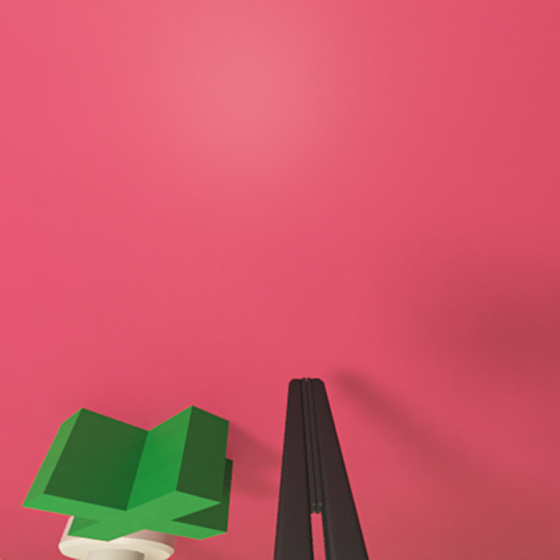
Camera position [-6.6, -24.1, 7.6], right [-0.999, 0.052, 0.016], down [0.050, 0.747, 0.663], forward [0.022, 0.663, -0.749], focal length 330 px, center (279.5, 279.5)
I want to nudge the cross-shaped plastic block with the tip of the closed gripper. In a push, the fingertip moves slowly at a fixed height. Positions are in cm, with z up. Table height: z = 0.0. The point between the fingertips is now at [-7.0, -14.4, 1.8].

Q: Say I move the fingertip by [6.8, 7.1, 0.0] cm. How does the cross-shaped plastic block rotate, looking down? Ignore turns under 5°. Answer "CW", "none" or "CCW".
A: none

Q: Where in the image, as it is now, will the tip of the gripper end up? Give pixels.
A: [162, 470]

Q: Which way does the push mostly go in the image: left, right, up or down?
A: left

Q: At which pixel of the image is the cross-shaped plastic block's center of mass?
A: [146, 479]

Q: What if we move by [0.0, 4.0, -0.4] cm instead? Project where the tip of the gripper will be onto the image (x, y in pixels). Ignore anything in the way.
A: [304, 426]

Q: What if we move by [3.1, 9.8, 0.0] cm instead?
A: [247, 486]
